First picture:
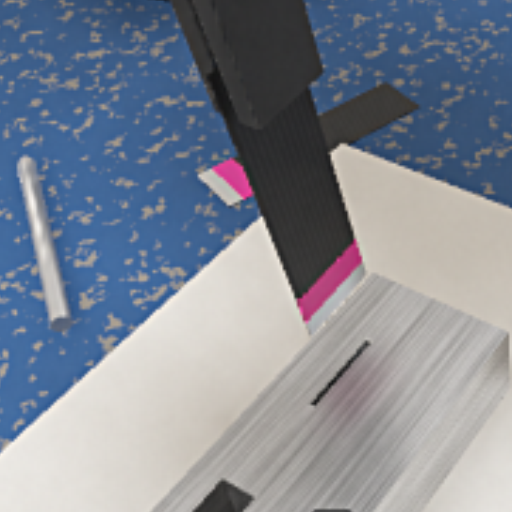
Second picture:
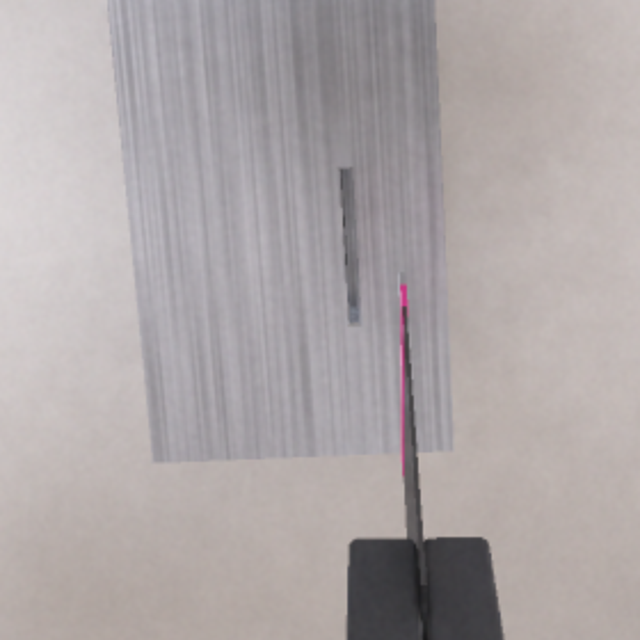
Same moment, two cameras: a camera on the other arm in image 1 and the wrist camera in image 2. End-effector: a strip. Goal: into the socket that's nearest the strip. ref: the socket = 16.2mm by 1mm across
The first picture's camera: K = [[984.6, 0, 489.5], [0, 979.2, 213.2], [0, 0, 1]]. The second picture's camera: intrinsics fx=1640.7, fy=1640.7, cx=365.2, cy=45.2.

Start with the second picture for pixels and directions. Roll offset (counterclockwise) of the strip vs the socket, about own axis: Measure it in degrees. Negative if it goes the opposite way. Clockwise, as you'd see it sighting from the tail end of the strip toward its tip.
-3
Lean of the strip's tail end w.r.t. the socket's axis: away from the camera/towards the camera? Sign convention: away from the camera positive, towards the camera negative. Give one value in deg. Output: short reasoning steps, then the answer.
If it were straight, the strip would be seen about 26° from end-on
It's seen about 20° from end-on
Its tail end leans 26 - 20 = 6° towards the camera, so its tip points away from the camera
Final answer: -6
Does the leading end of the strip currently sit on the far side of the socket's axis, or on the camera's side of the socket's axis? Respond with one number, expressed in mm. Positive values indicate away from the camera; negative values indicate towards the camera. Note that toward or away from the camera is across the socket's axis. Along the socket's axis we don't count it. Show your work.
The second picture: tip at x=402, y=351, socket at x=349, y=248
The first picture: tip at x=338, y=304, socket at x=341, y=371
Let g be the gap along the axis, d the offset away from the second picture's camera, and s the offset to the right in the second picture
s ≈ 5.3 mm
In the second picture it looks 9.4 mm out along the axis: 0.39 g + 0.92 d - 0.04 s = 9.4
In the first picture it looks 11.8 mm out along the axis: 0.63 g + 0.49 d + 0.6 s = 11.8
Solving: g = 8.3 mm, d = 6.9 mm
Final answer: 6.9
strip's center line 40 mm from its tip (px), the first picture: x=282, y=144
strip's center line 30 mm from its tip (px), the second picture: x=411, y=491
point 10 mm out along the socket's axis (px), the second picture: x=347, y=290
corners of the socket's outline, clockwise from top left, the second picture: x=339, y=170, x=350, y=170, x=359, y=323, x=349, y=324
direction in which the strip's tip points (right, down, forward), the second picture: [0.00, -0.17, 0.99]
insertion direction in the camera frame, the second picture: [0.01, -0.27, 0.96]
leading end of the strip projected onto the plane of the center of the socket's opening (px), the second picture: x=402, y=314
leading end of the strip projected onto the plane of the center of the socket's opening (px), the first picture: x=344, y=333
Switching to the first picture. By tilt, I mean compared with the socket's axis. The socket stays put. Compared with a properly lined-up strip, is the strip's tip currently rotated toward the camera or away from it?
The tip is rotated 3° away from the camera.
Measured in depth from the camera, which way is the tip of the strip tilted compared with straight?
Away from the camera
